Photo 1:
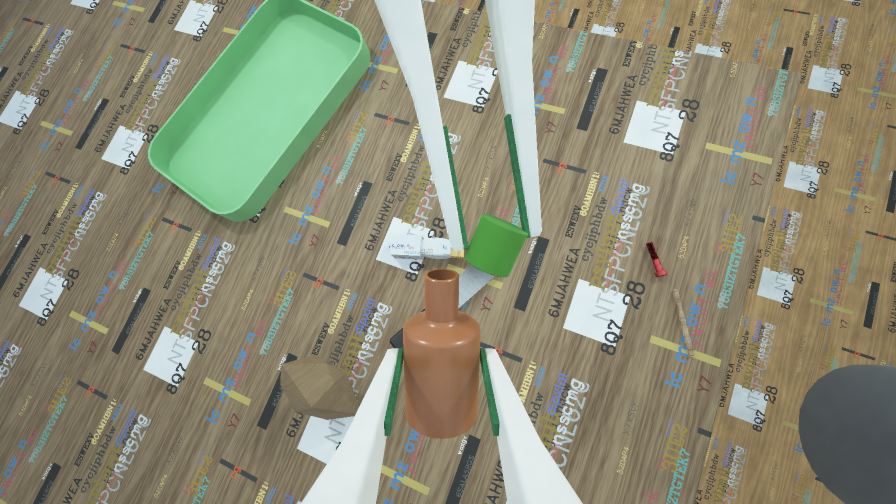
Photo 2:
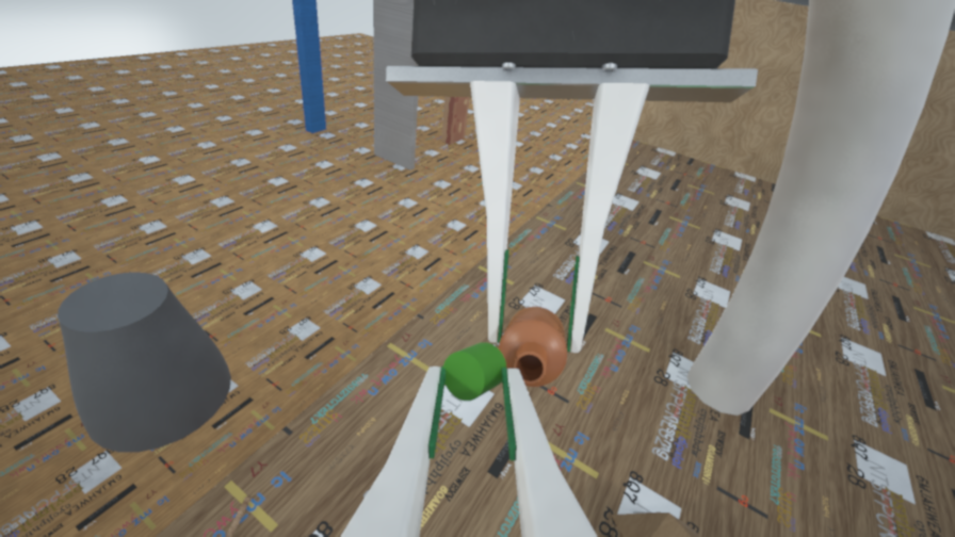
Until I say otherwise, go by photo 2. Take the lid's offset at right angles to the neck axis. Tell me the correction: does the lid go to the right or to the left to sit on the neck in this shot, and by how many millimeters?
To the right, 14 millimeters
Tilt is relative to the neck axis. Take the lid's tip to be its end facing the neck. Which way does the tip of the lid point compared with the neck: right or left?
Right
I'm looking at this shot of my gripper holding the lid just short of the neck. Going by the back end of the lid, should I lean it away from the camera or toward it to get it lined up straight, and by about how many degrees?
Toward the camera, 7°
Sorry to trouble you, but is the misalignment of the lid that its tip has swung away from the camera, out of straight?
No
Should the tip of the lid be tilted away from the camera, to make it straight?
Yes
